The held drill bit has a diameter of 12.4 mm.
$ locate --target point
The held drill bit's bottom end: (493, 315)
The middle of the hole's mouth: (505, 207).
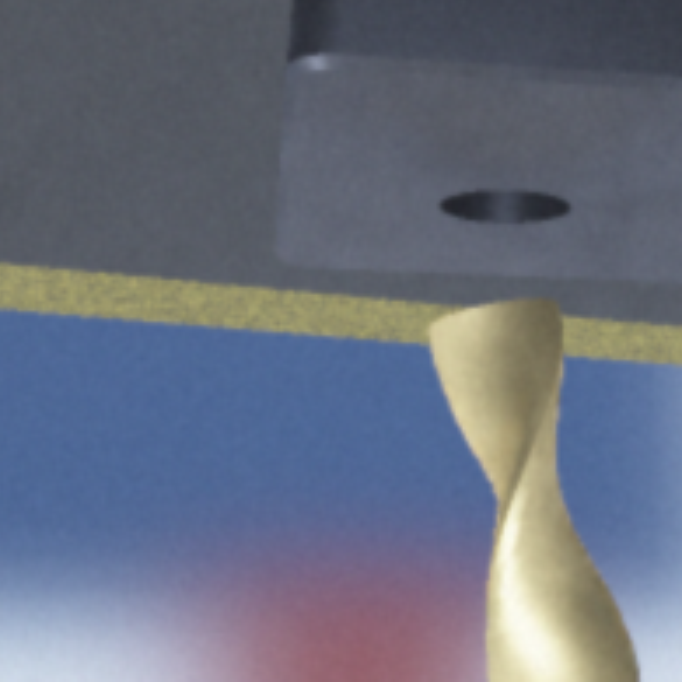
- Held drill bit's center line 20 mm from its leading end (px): (535, 529)
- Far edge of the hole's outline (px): (504, 223)
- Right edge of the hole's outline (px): (571, 208)
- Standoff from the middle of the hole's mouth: 10.1 mm
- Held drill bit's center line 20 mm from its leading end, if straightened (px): (483, 544)
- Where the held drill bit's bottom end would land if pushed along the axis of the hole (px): (498, 208)
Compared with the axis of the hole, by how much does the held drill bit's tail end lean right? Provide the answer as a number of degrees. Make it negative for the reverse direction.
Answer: 12.9
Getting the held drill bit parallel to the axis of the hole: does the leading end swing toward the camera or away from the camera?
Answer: Toward
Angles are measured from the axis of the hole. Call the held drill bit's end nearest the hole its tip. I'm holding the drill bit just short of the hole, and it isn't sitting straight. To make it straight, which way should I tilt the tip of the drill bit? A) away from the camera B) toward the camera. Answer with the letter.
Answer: B
